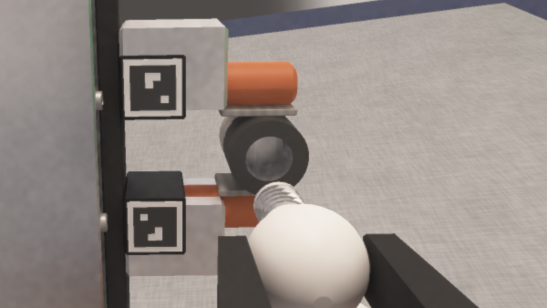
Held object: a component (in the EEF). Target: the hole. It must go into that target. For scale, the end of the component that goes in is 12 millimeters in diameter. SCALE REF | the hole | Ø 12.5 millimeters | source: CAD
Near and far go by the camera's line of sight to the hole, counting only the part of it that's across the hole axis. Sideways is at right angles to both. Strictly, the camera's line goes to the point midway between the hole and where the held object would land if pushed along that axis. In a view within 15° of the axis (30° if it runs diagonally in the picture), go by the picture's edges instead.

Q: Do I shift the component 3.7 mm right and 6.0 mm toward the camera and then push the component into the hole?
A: No. Swing the component's rear end 6.2 deg toward the camera, pivoting on its leading end. Then make that move, and push it straight in.
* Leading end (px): [276, 202]
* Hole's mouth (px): [269, 159]
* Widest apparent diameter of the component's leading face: 47 px
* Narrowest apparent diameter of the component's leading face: 40 px
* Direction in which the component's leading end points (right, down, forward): [-0.02, -0.37, 0.93]
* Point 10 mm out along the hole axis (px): [276, 171]
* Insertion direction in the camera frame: [0.00, -0.27, 0.96]
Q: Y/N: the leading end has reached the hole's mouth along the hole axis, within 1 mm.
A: No
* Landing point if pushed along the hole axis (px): [267, 183]
